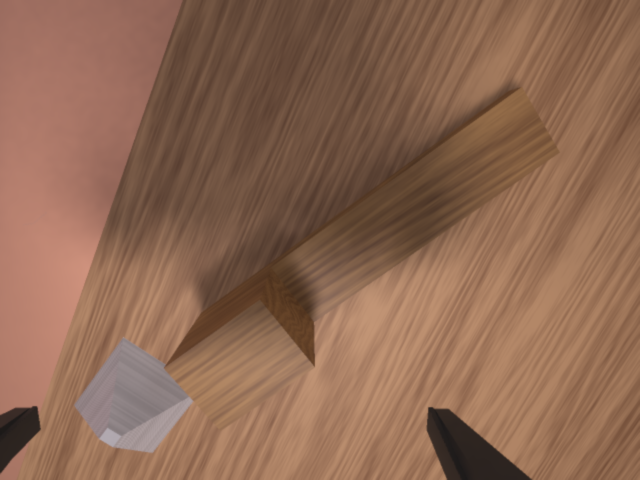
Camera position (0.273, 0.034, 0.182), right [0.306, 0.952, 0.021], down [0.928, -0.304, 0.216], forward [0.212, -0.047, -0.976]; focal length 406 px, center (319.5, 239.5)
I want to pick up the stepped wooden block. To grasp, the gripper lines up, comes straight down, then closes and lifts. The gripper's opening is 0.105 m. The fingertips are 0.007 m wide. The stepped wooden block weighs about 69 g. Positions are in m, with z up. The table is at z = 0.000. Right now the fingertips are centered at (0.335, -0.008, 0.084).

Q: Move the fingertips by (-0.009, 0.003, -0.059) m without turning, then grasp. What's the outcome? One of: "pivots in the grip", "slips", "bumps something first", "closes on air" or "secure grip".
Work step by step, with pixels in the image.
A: Open fingertips: (131, 303) and (389, 306)
Their height above the table: 0.025 m
Way in: clear.
The fingers overlap it by 0.025 m from their tips.
They meet a corner or a slope.
That's too steep for friction to hold.
Answer: slips

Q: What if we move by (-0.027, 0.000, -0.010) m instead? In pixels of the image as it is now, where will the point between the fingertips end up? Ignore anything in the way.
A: (208, 314)

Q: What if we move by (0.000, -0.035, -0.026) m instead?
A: (152, 397)

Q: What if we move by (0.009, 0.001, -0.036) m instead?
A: (265, 373)

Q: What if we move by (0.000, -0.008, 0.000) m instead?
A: (207, 426)
